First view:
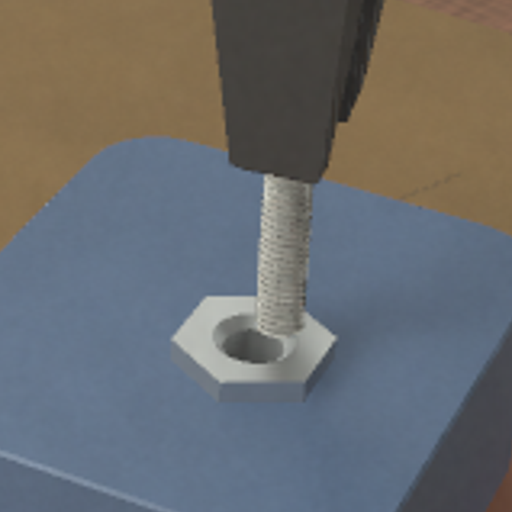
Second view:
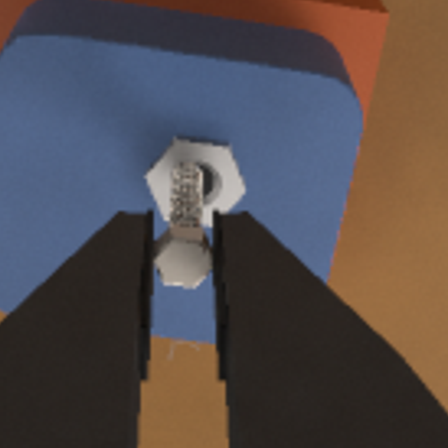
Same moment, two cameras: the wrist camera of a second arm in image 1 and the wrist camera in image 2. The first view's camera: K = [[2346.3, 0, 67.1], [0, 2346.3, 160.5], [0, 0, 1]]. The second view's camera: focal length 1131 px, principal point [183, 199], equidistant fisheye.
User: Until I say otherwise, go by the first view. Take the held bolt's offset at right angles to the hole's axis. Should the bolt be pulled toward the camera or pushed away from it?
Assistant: pulled

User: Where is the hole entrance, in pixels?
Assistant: [254, 338]

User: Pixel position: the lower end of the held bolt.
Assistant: [279, 325]

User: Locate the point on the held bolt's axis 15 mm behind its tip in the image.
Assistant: [287, 198]

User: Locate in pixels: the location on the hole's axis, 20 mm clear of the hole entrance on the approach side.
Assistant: [268, 170]

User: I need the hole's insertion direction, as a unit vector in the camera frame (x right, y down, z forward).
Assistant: [-0.03, 0.85, 0.53]

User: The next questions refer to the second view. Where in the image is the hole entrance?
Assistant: [195, 184]

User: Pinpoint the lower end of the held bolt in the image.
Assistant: [187, 175]

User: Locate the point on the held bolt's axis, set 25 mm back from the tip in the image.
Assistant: [183, 247]

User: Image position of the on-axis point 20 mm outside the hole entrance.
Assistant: [195, 238]

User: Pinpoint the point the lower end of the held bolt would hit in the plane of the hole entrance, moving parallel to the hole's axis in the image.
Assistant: [187, 172]

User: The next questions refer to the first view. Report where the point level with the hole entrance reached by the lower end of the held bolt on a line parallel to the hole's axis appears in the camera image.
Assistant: [278, 335]

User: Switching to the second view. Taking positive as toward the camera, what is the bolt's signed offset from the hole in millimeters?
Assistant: +2.2 mm
